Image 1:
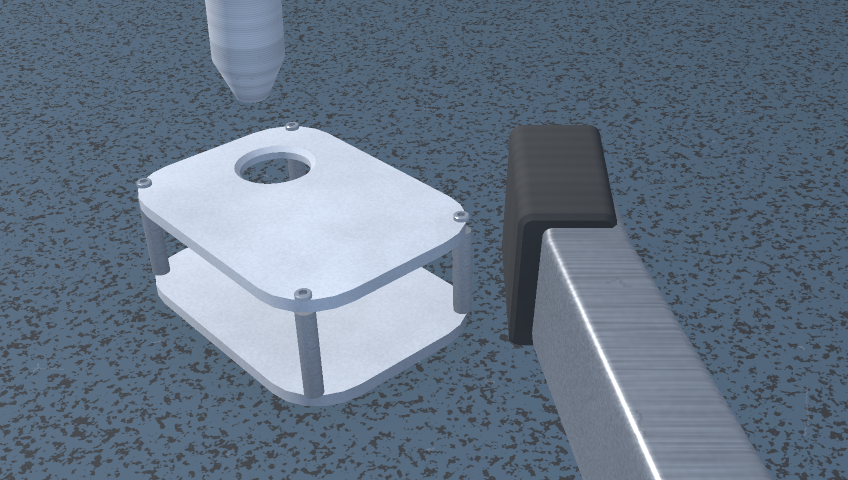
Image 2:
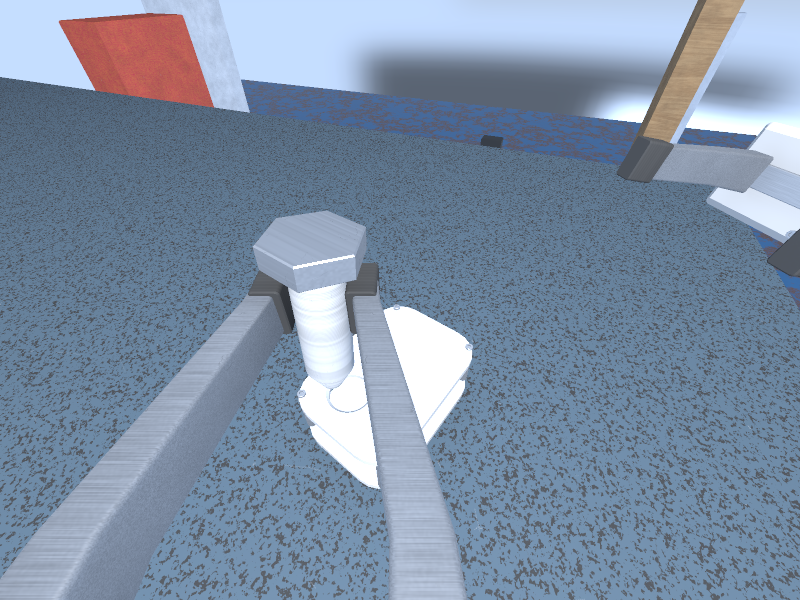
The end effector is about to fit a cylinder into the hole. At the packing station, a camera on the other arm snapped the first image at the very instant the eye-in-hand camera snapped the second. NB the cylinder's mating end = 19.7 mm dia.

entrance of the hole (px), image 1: [275, 164]
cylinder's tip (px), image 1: [252, 95]
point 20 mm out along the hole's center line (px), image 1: [267, 98]
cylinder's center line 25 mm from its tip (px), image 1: [244, 10]
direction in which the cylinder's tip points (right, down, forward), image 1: [-0.01, 0.82, 0.58]
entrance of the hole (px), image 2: [349, 390]
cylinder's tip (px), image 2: [332, 380]
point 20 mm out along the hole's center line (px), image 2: [345, 366]
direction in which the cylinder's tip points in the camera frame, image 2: [-0.05, 0.76, 0.65]
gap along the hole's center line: 0.019 m
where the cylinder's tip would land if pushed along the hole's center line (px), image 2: [338, 402]
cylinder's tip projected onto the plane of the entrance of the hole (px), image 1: [260, 154]
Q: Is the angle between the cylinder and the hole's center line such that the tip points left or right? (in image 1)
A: left
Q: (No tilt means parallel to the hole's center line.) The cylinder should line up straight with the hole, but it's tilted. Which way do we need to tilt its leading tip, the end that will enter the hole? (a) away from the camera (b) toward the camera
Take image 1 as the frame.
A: b
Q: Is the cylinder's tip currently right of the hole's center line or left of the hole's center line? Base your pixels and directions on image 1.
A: left
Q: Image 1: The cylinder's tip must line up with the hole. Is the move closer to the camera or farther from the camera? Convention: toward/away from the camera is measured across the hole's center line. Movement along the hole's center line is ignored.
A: closer
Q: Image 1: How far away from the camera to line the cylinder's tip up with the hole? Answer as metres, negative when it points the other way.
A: -0.007
